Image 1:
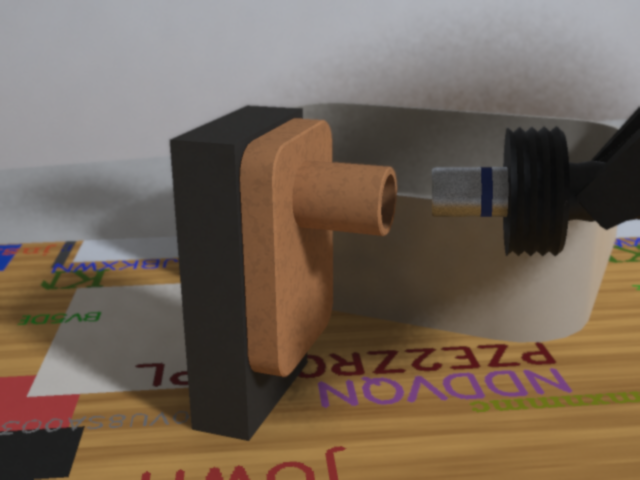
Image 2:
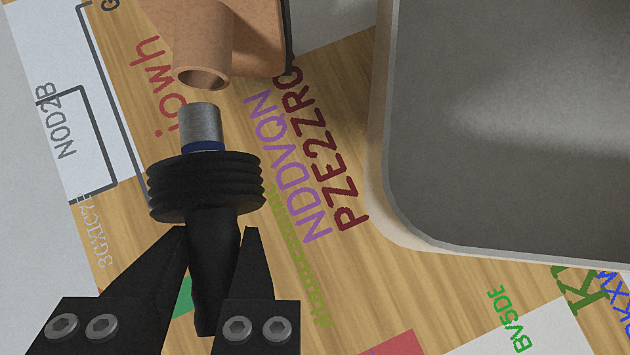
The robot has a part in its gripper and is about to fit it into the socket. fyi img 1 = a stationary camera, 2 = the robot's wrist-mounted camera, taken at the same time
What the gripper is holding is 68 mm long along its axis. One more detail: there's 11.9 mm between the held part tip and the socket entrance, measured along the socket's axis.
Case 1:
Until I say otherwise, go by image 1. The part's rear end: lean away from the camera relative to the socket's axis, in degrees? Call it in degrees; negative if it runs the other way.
+10
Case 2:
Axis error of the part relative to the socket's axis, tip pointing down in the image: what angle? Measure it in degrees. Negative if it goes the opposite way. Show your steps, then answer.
Tip at (432, 192)
30 mm back along its center line: (547, 191)
If it were straight, that would be at (547, 202)
The difference has a component of 11.1 px up in the image
At about 3.85 px/mm, that's 11.1 / 3.85 = 2.9 mm
Its rear end leans asin(2.9 / 30) = 6° that way, so its tip points down in the image
Answer: +6
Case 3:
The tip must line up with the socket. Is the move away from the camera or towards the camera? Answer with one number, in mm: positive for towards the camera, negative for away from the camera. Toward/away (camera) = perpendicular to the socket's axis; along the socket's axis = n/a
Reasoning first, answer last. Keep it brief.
Image 1: tip at (432, 192), socket at (388, 201)
Image 2: tip at (198, 110), socket at (201, 80)
Let g be the gap along the axis, d the offset away from image 1's camera, and s the offset downward in image 1
s ≈ -3.5 mm
In image 1 it looks 11.5 mm out along the axis: 0.97 g + 0.24 d = 11.5
In image 2 it looks 0.0 mm across the axis (right is positive): 1.0 d - 0.01 s = 0.0
Solving: g = 11.9 mm, d = 0.0 mm
Answer: 0.0
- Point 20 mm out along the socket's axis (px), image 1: (461, 208)
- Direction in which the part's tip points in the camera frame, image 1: [-0.99, 0.00, 0.16]
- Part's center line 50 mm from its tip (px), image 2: (217, 267)
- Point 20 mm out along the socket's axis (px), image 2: (197, 137)
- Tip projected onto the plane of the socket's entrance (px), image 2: (201, 75)
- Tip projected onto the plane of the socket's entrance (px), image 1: (389, 188)
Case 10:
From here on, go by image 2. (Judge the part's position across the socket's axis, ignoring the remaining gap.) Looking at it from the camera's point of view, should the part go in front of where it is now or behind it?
behind
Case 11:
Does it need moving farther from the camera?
Yes.
